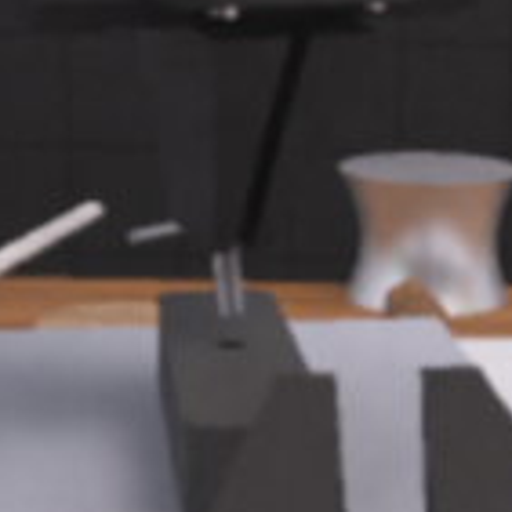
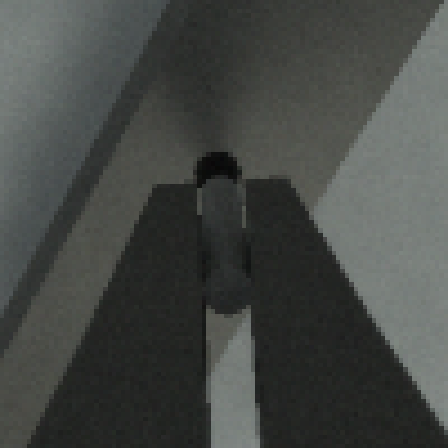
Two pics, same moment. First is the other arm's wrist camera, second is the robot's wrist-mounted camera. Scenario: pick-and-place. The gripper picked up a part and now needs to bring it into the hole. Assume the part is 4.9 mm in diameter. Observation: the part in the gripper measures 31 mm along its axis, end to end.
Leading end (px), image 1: [231, 313]
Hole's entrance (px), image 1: [230, 344]
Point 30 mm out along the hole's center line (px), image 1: [229, 196]
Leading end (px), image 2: [220, 195]
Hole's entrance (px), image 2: [217, 173]
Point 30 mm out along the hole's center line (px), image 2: [224, 298]
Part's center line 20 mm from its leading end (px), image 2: [224, 251]
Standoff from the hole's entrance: 6.4 mm
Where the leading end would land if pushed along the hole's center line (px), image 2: [219, 172]
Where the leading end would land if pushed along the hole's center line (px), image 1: [232, 344]
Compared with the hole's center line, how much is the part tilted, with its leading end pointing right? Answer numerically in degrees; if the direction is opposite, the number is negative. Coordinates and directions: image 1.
5
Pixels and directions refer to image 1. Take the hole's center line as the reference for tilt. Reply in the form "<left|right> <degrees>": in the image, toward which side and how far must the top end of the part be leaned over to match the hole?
right 5
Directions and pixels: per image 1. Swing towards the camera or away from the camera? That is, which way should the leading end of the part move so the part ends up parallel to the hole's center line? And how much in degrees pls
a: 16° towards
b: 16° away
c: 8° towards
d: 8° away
d
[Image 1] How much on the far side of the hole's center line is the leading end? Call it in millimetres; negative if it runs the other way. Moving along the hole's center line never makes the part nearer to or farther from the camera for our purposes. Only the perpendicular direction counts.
0.1
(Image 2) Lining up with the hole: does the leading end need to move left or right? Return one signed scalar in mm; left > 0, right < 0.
0.3
